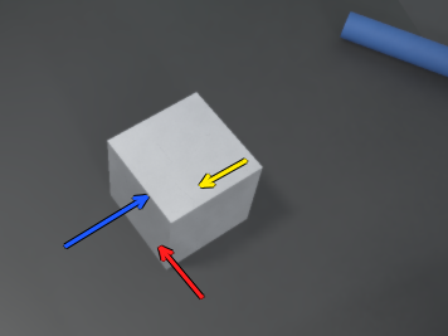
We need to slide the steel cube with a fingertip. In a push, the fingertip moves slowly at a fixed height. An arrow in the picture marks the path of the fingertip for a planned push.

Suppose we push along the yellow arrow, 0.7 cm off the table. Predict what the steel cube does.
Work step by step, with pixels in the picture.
The push goes from [245, 161] to [201, 185].
In the picture, it goes mostly left.
The center of mass is at [181, 182]. Projected to the push's height, it's at [179, 200].
The push's line passes through the center of mass.
Pushing left, through the center of mass, slides it with almost no turn.
Answer: It slides along with almost no turn.
